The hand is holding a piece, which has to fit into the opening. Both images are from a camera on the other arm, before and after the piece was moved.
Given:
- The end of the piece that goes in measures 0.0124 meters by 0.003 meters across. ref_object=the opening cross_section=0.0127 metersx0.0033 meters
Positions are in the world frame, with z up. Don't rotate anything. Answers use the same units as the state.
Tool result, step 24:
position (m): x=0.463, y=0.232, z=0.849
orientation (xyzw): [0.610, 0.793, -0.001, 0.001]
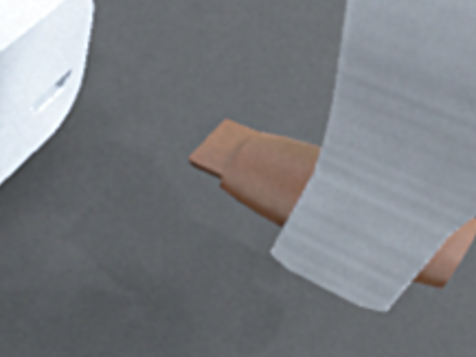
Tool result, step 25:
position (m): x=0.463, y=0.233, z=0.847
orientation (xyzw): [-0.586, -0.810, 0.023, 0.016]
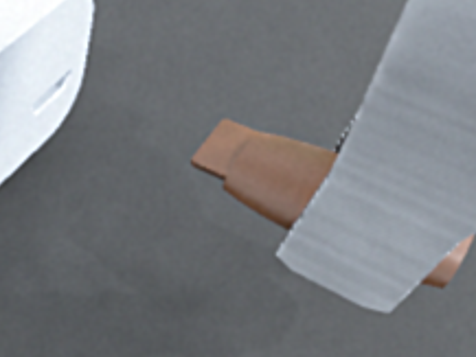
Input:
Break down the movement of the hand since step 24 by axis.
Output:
x=0.000, y=0.001, z=-0.002
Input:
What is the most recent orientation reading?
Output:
[-0.586, -0.810, 0.023, 0.016]
